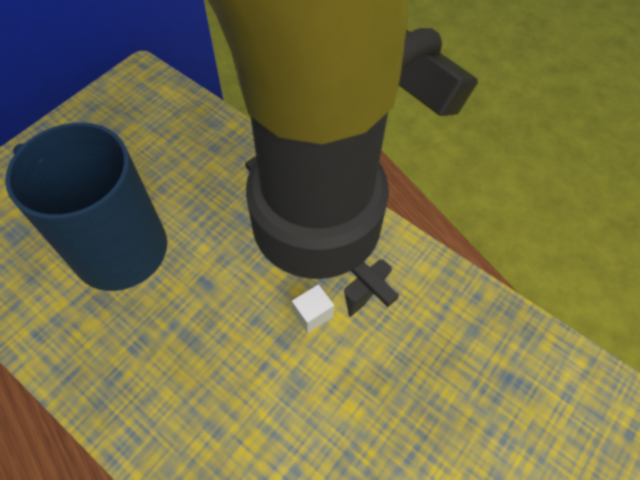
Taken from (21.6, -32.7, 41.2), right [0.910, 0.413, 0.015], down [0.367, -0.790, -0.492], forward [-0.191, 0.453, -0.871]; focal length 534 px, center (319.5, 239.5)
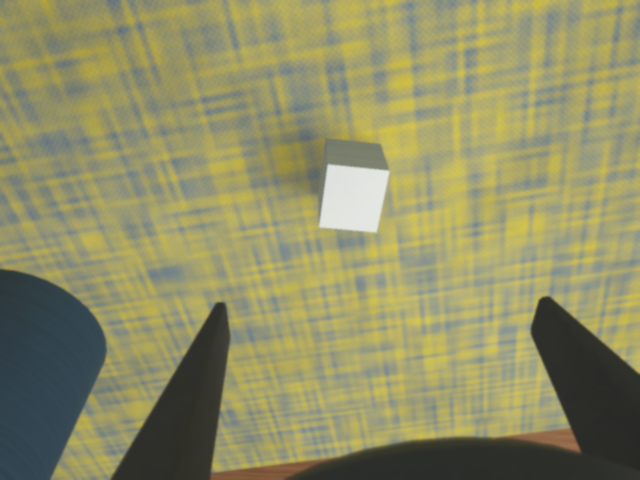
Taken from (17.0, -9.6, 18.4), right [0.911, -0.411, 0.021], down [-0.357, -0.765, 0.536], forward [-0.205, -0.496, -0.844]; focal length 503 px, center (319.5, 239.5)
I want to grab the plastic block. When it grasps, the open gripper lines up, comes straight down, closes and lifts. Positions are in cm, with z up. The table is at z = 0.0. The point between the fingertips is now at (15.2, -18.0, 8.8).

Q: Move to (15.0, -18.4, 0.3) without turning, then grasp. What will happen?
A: It's held firmly, and lifts cleanly.

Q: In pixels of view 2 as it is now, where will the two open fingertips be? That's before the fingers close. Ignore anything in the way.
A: (259, 185) and (452, 182)

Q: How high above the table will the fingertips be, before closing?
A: 0.3 cm

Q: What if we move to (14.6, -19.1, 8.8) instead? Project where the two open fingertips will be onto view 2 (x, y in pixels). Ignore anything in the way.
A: (229, 355) and (520, 349)

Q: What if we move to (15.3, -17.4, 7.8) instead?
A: (224, 277) and (519, 272)
